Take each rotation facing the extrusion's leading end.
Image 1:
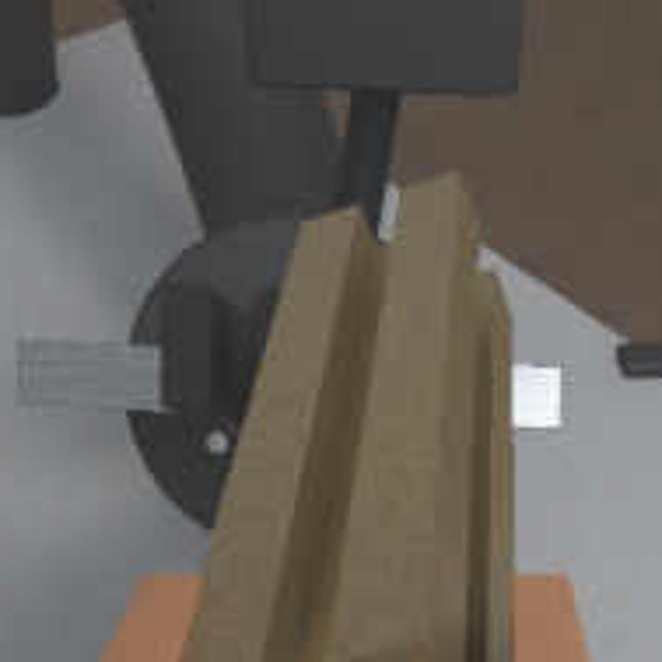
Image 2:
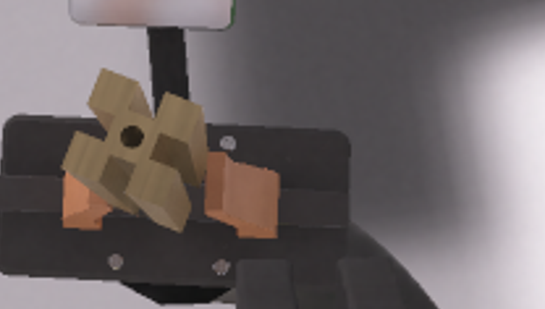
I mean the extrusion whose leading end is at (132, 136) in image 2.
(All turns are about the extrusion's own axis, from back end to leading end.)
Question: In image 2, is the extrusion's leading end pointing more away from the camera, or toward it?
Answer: toward
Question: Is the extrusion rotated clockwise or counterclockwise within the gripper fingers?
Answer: clockwise
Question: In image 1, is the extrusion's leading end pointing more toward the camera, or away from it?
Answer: away
